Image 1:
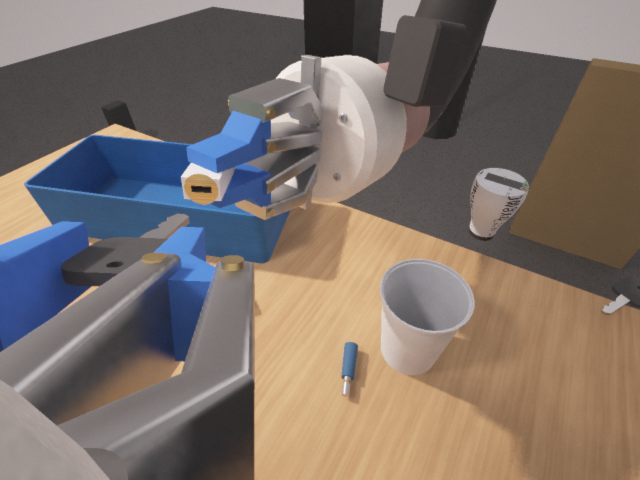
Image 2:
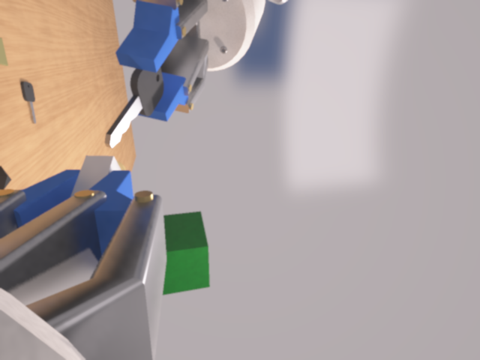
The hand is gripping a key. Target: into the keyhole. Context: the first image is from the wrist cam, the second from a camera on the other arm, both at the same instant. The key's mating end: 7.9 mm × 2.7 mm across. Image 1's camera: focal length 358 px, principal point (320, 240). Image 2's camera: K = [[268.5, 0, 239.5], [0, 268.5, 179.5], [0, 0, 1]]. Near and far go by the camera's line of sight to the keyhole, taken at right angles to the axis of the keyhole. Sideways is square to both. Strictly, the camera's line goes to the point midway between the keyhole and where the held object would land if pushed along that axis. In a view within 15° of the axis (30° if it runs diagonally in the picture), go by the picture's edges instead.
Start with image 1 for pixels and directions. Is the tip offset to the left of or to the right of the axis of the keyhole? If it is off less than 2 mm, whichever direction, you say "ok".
ok

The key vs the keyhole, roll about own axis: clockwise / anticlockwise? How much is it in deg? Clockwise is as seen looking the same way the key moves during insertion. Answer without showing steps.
1° anticlockwise

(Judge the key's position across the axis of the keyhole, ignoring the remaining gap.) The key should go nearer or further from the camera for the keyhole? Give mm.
Nearer, 6 mm.

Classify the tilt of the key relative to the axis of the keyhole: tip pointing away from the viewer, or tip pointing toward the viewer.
away

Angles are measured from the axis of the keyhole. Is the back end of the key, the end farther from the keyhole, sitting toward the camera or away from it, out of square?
Toward the camera

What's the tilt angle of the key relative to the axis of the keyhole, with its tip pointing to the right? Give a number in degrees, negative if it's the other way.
8

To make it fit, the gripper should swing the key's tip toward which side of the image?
Left
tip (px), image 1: (180, 217)
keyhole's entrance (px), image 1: (201, 189)
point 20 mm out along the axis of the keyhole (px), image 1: (187, 213)
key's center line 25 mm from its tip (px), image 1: (155, 238)
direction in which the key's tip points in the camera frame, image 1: [-0.04, -0.33, 0.94]
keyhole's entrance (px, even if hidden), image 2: (107, 167)
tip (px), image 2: (108, 145)
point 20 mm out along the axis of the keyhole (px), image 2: (118, 130)
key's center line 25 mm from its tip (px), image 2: (133, 107)
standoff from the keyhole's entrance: 15 mm
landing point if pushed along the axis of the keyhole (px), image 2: (99, 173)
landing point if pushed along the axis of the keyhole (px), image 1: (191, 198)

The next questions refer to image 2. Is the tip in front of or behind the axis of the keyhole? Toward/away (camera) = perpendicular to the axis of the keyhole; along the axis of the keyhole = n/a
behind

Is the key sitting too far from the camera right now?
Yes

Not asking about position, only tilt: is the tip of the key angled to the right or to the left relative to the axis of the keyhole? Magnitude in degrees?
13° left

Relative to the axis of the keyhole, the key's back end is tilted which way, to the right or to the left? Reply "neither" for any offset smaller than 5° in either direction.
right
